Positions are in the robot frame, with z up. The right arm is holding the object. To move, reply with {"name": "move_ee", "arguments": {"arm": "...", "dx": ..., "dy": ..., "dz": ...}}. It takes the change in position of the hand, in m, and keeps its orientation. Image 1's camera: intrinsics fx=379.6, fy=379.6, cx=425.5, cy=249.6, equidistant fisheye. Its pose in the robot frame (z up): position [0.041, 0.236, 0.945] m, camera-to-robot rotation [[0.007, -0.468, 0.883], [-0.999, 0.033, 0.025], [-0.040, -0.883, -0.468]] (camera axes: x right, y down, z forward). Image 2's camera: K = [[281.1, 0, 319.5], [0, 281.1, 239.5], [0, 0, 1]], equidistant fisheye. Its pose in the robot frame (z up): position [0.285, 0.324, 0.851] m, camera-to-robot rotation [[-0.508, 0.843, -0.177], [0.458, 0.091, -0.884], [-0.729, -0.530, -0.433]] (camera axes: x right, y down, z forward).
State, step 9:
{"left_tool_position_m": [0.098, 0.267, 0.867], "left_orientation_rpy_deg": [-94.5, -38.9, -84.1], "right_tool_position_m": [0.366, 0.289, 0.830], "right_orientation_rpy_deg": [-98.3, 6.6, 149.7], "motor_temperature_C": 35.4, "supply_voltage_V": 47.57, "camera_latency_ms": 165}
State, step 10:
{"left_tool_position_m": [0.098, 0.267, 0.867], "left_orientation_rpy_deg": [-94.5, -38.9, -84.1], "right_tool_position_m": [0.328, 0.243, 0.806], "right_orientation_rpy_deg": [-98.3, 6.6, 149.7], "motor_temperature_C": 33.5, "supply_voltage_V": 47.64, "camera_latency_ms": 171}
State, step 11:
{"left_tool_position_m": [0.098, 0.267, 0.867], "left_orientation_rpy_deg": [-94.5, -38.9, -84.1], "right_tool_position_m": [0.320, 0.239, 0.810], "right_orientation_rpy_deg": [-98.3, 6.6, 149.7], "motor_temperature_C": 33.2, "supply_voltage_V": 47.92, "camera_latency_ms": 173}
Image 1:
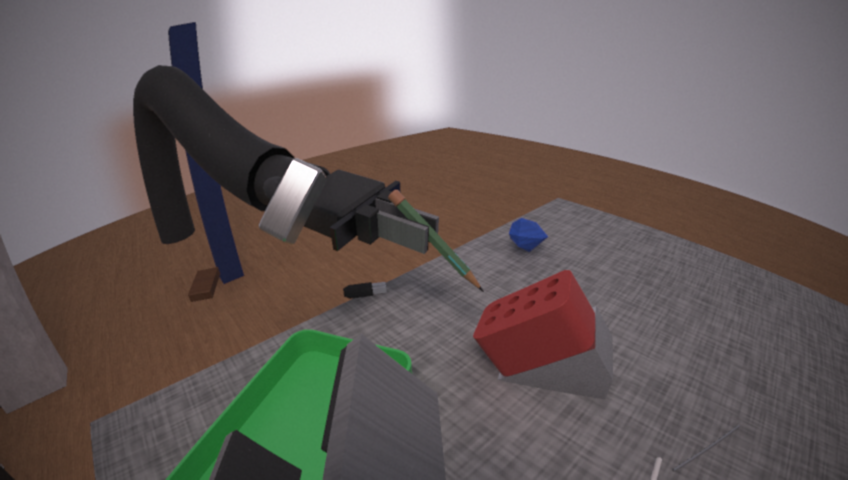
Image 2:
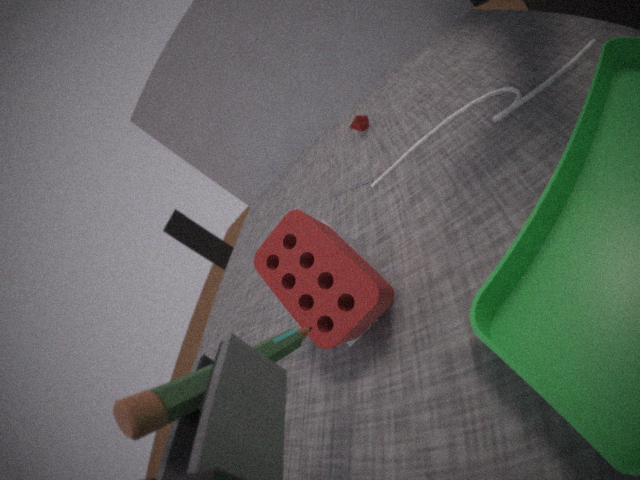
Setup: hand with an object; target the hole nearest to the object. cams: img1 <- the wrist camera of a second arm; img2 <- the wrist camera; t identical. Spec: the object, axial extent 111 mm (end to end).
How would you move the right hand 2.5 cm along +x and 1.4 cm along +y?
{"name": "move_ee", "arguments": {"arm": "right", "dx": 0.025, "dy": 0.014, "dz": 0.000}}
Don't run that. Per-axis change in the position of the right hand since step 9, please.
[-0.046, -0.050, -0.020]
